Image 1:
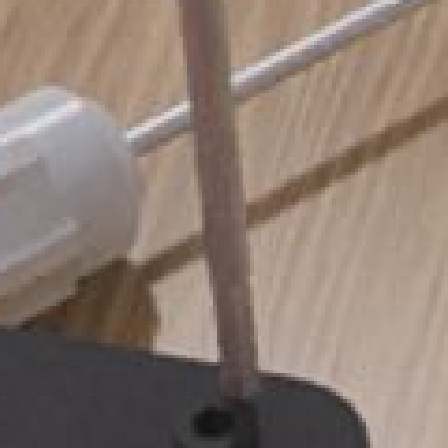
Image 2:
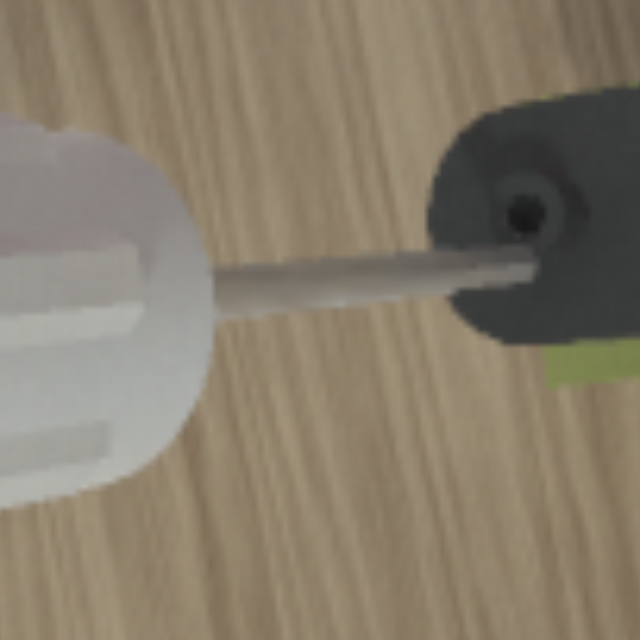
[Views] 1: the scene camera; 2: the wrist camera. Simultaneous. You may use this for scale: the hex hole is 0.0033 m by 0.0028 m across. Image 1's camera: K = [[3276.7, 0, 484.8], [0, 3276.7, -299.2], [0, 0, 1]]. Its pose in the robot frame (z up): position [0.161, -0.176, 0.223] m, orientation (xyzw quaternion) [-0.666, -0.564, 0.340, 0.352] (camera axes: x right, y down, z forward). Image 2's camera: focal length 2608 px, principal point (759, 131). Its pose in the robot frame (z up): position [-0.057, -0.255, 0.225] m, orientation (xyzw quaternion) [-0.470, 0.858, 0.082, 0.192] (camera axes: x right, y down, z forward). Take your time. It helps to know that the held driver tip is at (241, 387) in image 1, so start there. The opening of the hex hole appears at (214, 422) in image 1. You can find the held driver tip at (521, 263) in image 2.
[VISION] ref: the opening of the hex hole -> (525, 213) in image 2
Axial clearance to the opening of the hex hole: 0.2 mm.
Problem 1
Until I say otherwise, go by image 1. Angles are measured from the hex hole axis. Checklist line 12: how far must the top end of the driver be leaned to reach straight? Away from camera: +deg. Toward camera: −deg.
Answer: -2°
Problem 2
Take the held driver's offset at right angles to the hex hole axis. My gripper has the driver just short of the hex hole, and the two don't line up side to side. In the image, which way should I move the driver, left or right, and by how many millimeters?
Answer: Left, 2.1 mm
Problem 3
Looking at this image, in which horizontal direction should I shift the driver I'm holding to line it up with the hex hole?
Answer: To the left.
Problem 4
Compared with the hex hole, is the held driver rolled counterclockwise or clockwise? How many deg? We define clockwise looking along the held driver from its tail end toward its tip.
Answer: Unclear from this view: somewhere between 25° clockwise and 4° counterclockwise. I'd look again from closer, or from another side.
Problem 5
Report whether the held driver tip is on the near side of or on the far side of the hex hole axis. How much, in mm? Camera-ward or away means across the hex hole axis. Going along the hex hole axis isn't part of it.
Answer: far side, 2.8 mm
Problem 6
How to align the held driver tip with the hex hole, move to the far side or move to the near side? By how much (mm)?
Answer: near side, 2.8 mm
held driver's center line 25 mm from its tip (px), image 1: (211, 95)
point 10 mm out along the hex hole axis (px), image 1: (199, 312)
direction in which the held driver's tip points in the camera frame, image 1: [0.04, 0.87, 0.49]
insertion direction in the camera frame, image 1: [0.06, 0.85, 0.52]
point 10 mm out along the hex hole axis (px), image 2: (452, 212)
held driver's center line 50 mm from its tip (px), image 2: (57, 309)
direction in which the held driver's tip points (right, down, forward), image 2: [0.40, 0.00, 0.92]
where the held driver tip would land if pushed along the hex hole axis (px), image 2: (522, 263)
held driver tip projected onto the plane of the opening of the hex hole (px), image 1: (241, 389)
